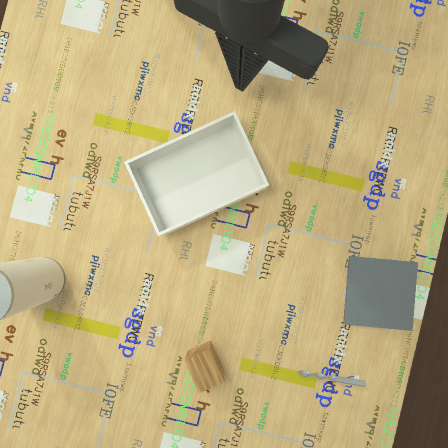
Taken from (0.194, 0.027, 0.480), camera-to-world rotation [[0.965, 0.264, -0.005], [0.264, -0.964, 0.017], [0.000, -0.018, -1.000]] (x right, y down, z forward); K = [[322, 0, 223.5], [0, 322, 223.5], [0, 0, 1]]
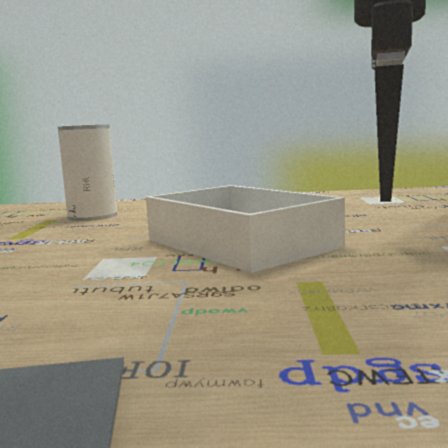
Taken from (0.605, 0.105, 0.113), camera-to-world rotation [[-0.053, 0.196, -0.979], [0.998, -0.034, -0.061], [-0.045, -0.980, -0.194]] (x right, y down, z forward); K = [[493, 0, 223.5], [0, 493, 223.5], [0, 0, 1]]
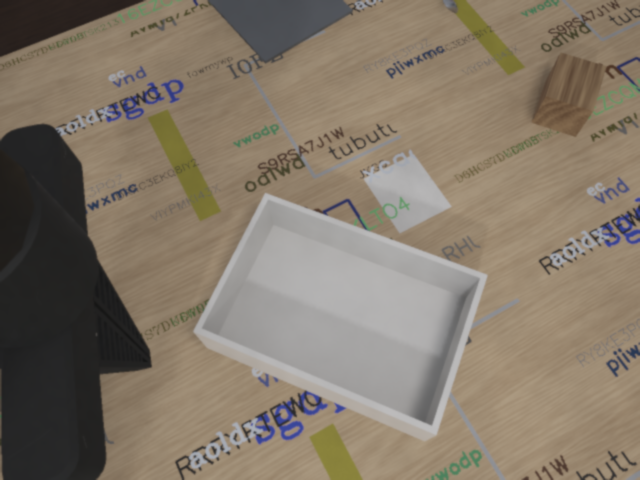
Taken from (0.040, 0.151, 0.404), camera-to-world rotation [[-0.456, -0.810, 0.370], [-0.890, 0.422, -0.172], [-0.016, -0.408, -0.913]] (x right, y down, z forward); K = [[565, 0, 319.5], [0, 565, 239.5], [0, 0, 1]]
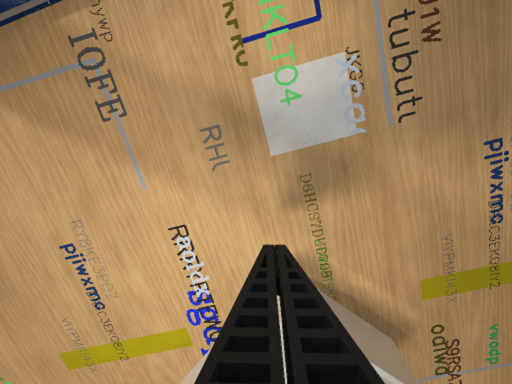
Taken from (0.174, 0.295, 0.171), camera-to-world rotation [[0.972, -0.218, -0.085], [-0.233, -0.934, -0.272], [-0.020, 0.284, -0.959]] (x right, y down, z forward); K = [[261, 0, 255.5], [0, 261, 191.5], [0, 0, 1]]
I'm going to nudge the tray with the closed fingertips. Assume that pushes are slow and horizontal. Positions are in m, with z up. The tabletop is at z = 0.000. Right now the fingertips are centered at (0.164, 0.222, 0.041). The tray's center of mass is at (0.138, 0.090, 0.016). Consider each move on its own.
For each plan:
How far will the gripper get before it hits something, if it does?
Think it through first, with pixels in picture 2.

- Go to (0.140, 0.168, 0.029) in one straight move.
Path of the gripper's tip: (385, 201) to (320, 211)
Height above the table: 0.041 m to 0.029 m
After 0.043 m, a finger hits the tray at (332, 196).
Answer: About 0.043 m

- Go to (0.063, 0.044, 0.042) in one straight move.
Path of the gripper's tip: (385, 201) to (198, 192)
Height above the table: 0.041 m to 0.042 m
After 0.058 m, a finger hits the tray at (317, 194).
Answer: About 0.058 m
